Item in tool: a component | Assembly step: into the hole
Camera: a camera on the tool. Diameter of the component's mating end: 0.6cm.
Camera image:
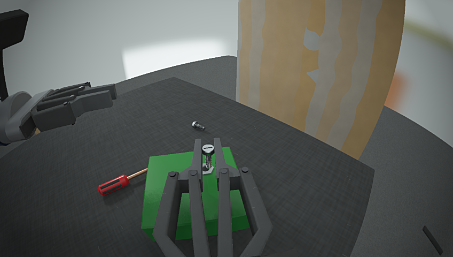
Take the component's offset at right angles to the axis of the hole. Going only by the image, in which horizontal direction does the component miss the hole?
Rightward

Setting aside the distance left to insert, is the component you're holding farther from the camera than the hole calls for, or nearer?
Nearer
